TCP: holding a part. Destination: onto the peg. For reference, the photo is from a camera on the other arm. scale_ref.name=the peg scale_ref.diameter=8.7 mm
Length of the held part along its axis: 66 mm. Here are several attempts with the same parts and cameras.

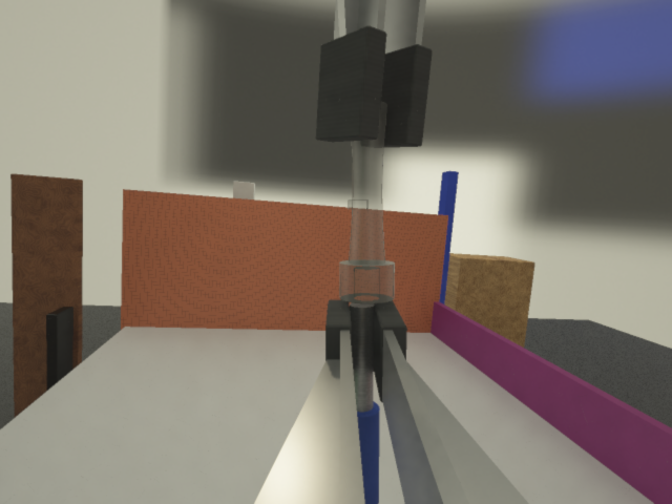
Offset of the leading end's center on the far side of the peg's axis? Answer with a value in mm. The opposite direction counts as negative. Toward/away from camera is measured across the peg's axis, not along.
0.8
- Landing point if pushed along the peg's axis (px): (366, 304)

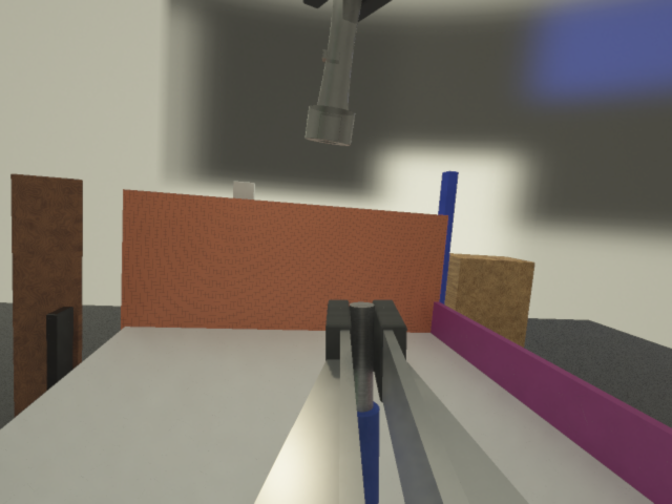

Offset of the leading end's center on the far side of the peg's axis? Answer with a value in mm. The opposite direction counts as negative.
32.1
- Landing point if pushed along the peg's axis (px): (328, 288)

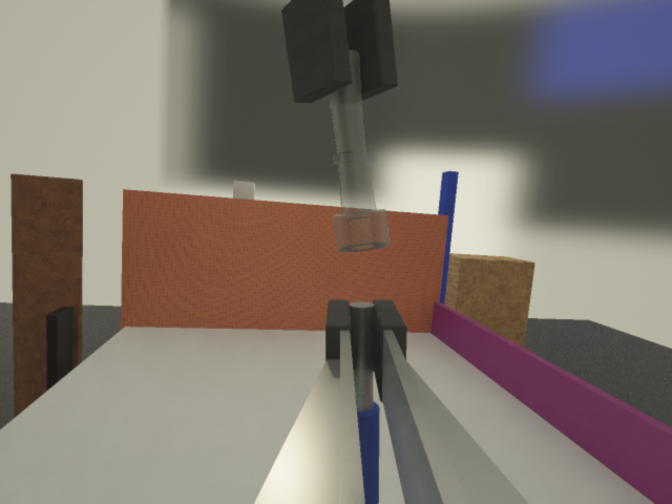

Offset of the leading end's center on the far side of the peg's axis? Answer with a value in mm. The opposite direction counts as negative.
8.1
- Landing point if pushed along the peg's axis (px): (362, 299)

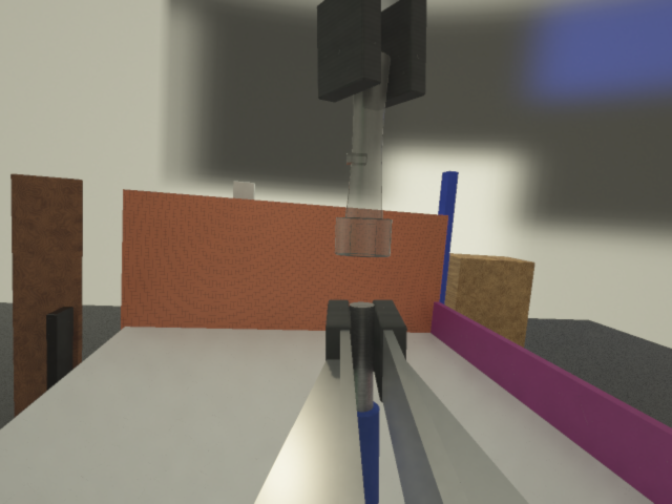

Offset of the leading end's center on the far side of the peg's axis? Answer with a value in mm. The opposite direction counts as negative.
-0.1
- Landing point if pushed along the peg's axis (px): (361, 304)

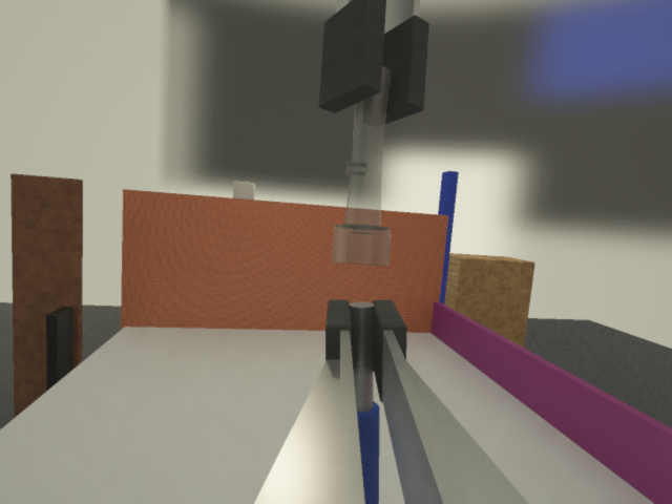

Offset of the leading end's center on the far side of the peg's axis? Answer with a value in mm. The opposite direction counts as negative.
-2.1
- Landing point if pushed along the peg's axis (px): (359, 306)

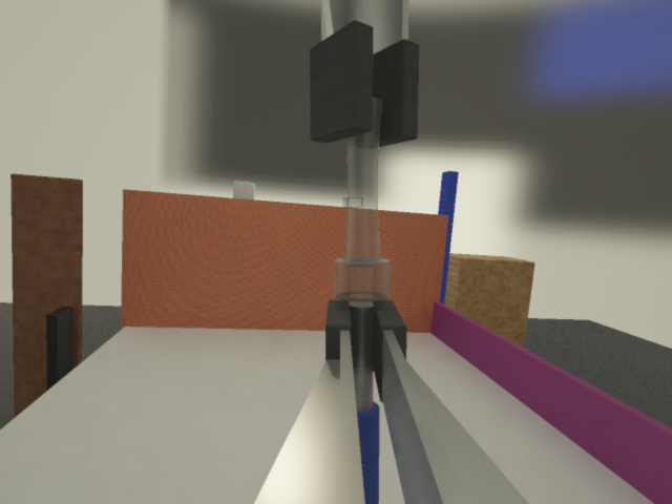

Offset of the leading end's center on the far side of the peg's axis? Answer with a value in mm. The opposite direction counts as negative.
0.0
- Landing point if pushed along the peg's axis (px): (361, 304)

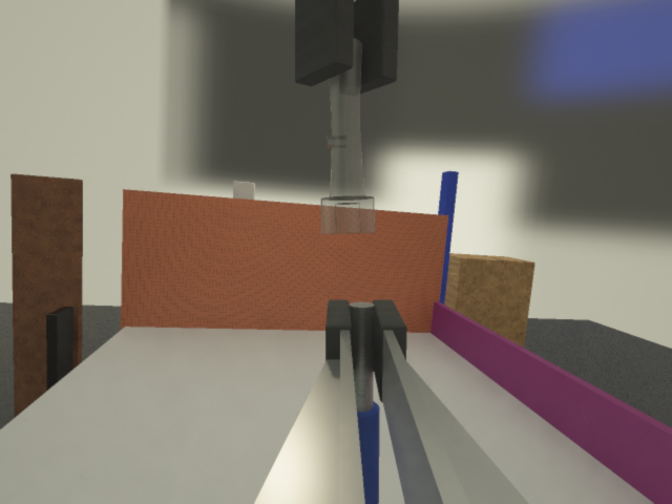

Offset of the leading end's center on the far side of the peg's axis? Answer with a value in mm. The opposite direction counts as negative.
6.3
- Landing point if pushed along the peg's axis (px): (348, 300)
